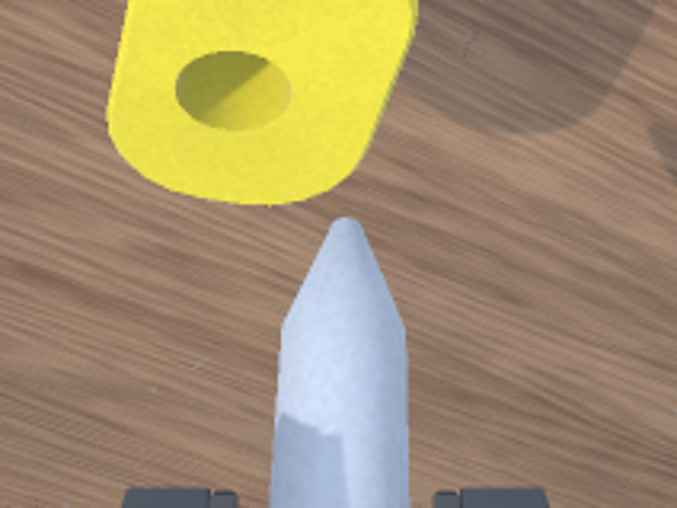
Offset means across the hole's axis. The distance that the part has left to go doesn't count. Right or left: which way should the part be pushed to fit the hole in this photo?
It should be pushed to the left.

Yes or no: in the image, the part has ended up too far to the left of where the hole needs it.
No

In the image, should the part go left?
Yes

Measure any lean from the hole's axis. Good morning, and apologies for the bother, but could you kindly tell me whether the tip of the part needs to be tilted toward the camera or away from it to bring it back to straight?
Away

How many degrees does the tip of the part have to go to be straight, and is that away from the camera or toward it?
5°, away from the camera

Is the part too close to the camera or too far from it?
Too far

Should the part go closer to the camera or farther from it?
Closer

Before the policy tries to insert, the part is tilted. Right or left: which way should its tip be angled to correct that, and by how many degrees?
Left, 2 degrees

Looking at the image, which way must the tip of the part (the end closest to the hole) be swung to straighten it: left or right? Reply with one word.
left

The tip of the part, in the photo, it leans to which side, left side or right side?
right
